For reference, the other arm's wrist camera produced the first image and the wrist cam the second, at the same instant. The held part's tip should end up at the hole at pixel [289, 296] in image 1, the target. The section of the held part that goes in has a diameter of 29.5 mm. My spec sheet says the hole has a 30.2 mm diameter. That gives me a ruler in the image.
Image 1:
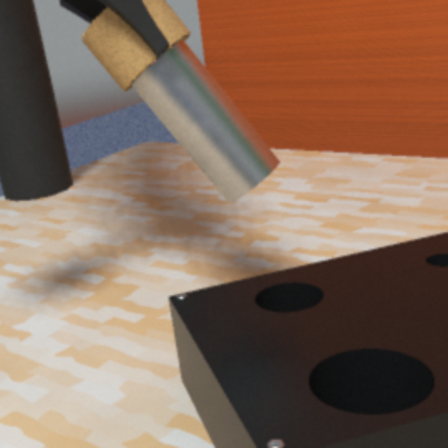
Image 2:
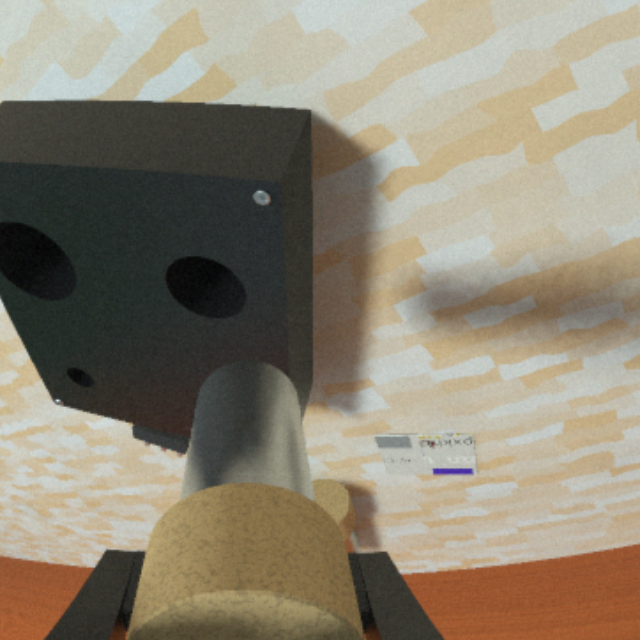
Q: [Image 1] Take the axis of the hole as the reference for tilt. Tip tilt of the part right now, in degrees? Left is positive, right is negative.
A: -33°
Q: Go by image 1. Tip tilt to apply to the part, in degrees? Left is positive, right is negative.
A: +33°
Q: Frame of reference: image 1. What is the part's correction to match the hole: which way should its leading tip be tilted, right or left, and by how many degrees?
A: Left, 33 degrees
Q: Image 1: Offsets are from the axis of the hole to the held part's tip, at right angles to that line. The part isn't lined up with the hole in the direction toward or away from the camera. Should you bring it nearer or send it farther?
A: Nearer
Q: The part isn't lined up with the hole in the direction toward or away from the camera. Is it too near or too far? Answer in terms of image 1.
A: Too far
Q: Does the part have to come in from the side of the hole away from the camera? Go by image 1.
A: Yes
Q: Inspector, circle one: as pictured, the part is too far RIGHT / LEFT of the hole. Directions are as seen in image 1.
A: Left
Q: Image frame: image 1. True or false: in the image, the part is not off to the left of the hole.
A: False
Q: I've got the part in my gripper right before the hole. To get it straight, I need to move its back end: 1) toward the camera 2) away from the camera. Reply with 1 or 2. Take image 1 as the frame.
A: 1
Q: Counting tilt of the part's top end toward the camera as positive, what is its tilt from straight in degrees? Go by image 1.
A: -7°
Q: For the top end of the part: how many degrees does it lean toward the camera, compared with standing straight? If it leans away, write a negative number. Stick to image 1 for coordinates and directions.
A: -7°
